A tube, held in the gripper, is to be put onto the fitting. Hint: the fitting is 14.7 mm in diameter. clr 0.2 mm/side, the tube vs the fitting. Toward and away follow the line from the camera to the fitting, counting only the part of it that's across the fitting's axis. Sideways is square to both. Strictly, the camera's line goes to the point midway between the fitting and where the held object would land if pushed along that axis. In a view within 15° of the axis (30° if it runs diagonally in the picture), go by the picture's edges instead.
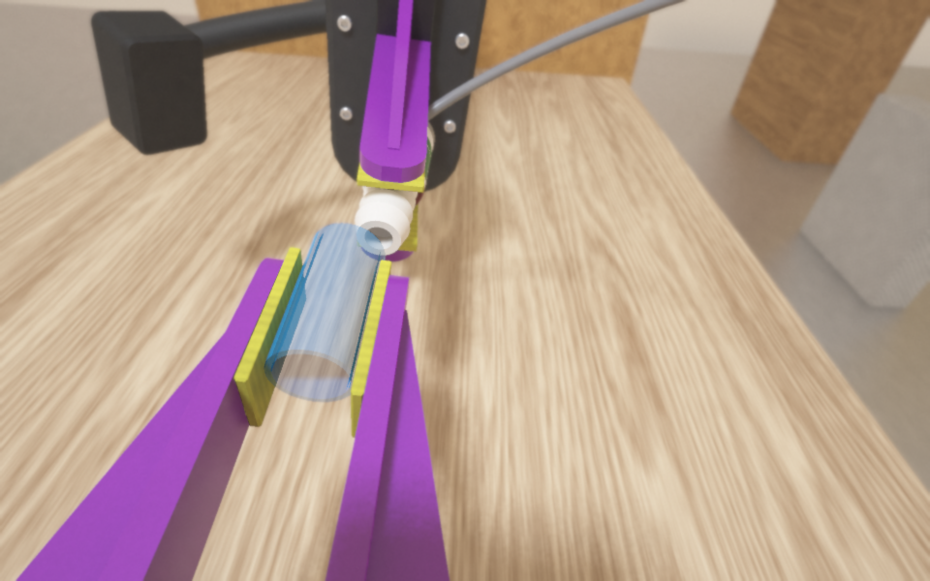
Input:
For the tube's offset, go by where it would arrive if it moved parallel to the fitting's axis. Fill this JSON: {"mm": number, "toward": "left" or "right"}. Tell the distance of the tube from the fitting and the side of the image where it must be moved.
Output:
{"mm": 6.0, "toward": "right"}
